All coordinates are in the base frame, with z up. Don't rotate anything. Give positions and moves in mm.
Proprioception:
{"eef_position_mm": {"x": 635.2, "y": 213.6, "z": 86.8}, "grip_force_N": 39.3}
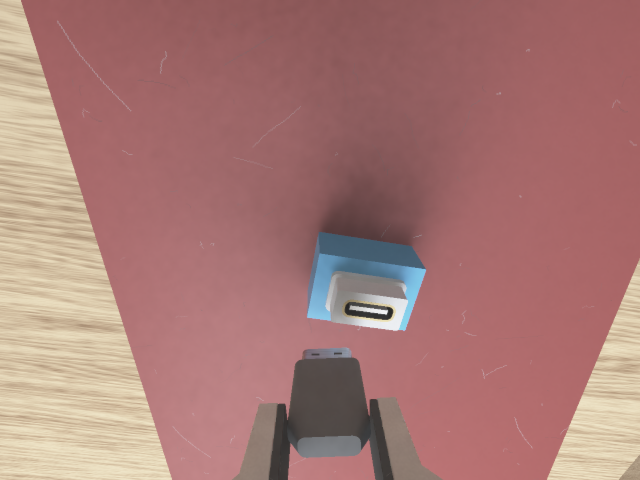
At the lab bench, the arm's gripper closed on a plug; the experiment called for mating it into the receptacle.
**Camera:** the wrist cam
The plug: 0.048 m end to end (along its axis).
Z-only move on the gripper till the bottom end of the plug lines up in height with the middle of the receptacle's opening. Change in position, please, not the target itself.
{"x": 0.0, "y": 0.0, "z": -9.7}
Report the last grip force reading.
39.3 N
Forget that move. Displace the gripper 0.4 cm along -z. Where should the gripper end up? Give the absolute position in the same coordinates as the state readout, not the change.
{"x": 635.2, "y": 213.6, "z": 82.8}
